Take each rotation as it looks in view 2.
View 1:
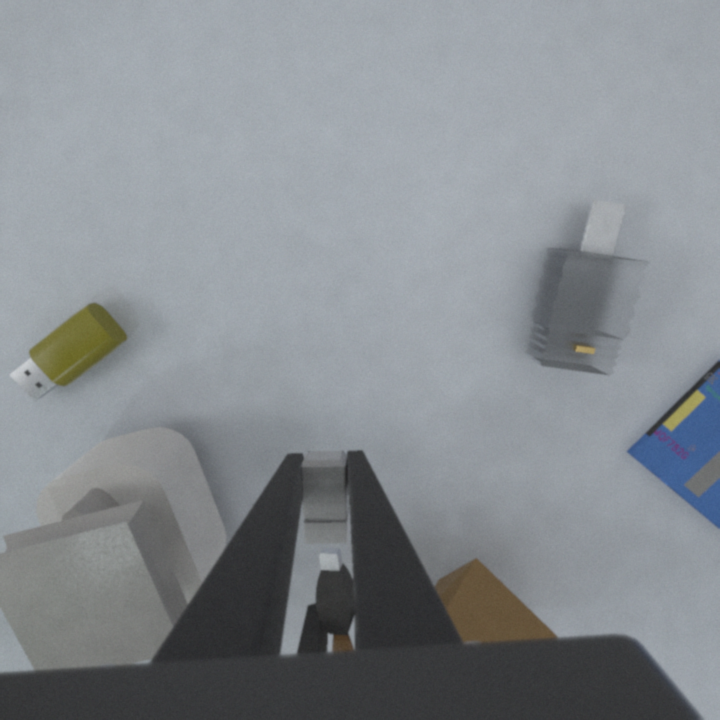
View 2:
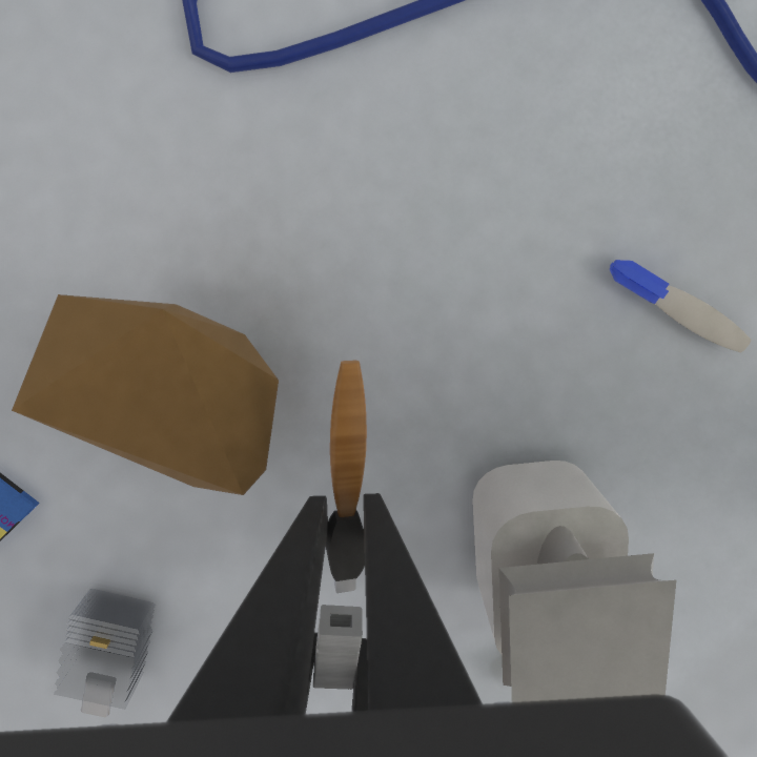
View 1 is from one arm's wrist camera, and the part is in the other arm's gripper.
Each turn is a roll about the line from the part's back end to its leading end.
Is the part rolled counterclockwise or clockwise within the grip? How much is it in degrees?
counterclockwise, 11°
